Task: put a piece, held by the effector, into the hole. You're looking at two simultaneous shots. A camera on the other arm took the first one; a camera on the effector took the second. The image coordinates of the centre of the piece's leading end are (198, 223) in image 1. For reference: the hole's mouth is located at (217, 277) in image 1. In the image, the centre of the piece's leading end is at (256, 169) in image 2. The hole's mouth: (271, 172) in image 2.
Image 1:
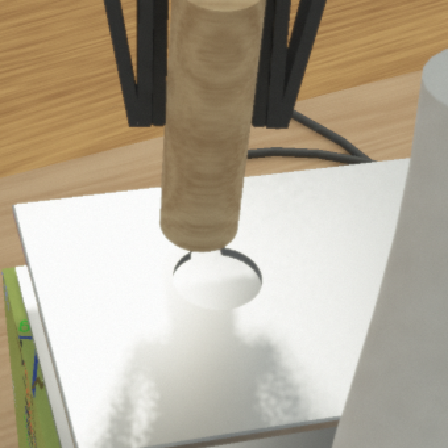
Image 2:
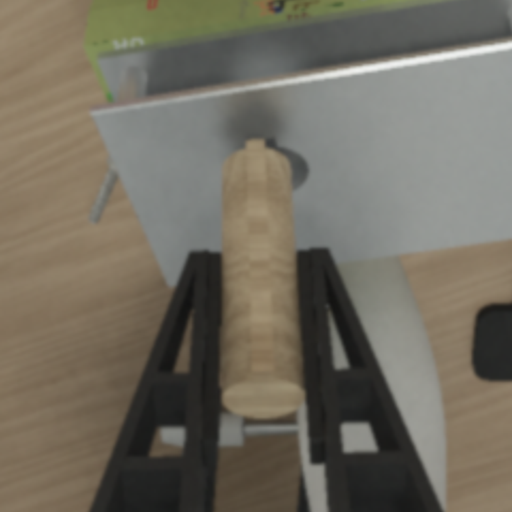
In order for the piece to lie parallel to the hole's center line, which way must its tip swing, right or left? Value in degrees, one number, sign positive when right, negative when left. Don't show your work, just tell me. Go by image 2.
0
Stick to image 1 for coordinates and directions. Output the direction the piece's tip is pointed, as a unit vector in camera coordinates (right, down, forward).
[-0.09, 0.57, 0.82]
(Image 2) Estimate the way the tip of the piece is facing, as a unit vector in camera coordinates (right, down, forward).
[-0.03, -0.70, 0.72]
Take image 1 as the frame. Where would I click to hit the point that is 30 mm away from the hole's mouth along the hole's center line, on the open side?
(232, 120)
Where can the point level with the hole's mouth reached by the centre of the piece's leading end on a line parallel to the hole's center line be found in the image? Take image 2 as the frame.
(255, 148)
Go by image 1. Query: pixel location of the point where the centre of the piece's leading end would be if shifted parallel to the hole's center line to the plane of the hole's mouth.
(197, 248)
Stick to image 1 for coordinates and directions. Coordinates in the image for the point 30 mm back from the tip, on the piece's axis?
(212, 65)
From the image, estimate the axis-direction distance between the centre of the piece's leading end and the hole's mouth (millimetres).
5.1 mm
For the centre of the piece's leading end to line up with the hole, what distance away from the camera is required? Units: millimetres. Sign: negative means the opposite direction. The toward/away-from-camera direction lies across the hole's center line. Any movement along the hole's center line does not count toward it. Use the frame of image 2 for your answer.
6.6
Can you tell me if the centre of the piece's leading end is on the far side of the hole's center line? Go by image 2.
no
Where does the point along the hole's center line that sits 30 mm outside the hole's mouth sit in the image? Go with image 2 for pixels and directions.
(276, 310)
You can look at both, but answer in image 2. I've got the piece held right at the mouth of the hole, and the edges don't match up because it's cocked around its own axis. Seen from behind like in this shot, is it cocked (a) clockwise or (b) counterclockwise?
a
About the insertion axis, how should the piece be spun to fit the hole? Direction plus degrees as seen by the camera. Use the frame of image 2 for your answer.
CCW 11°
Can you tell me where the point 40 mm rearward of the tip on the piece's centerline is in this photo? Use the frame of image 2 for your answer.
(263, 377)
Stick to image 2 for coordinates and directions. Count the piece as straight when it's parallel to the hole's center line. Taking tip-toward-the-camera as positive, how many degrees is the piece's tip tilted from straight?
2 degrees
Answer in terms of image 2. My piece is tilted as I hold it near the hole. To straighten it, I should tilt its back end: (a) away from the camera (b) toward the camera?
b
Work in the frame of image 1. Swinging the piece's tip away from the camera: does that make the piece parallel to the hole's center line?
no
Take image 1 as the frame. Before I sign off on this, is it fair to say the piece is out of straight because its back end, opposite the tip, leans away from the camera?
No
